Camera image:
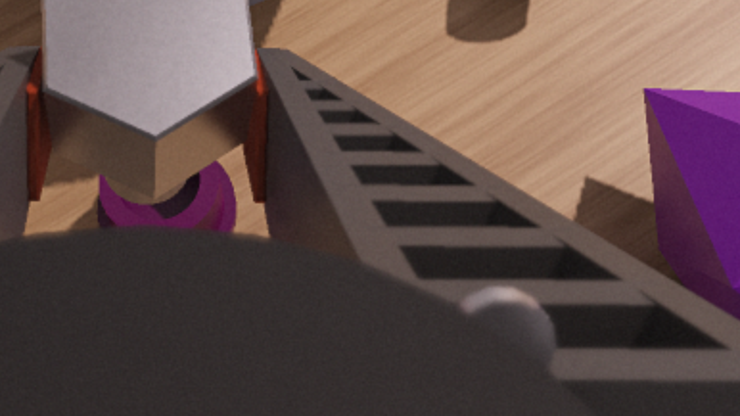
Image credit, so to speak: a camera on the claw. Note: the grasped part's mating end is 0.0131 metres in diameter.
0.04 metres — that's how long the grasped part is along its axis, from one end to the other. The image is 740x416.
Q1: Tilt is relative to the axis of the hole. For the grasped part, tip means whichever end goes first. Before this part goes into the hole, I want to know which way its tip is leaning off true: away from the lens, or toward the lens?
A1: Away from the lens
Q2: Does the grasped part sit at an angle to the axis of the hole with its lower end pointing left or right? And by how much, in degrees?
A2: Left, 7°
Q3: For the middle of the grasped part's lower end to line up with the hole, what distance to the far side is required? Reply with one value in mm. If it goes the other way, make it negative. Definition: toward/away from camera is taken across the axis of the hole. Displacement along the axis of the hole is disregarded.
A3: +5.2
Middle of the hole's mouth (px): (158,180)
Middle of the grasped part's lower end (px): (146,162)
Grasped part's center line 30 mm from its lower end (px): (146,67)
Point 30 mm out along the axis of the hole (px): (133,96)
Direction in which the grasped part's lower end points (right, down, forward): [-0.01, 0.54, 0.84]
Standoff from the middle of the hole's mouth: 18.7 mm
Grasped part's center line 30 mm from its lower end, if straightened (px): (115,65)
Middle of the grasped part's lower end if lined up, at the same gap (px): (143,130)
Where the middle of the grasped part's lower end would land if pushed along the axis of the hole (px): (161,210)
